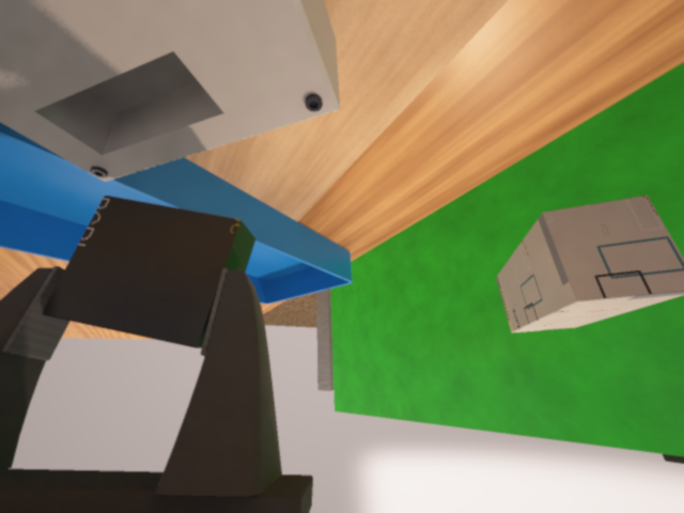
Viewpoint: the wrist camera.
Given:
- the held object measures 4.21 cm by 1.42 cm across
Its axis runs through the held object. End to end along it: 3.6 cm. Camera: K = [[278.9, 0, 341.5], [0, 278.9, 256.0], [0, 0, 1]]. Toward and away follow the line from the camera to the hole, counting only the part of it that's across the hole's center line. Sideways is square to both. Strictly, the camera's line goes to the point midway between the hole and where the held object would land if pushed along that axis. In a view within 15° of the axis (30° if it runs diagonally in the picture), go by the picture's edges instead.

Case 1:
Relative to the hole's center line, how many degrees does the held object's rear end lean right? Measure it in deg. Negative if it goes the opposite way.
-8
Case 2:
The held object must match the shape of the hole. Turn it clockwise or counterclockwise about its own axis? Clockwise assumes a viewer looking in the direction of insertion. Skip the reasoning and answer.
Counterclockwise
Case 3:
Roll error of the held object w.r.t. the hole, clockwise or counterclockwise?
Clockwise
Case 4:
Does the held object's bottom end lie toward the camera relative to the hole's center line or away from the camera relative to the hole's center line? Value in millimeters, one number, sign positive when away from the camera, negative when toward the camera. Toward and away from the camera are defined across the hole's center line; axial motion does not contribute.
16
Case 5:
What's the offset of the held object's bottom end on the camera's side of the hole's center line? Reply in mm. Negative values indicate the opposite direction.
-16
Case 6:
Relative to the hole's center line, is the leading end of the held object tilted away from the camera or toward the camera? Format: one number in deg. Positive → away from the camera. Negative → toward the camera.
-12
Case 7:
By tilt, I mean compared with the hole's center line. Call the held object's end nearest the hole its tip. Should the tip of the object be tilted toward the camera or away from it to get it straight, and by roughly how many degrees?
Away from the camera, 12°
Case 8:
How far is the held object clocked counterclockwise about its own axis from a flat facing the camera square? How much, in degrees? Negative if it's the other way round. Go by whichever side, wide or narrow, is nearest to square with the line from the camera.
36
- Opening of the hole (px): [131, 112]
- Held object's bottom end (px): [185, 217]
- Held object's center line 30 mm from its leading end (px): [145, 312]
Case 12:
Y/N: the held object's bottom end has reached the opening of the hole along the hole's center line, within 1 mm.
No
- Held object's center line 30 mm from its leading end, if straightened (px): [165, 313]
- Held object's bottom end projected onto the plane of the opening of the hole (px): [194, 173]
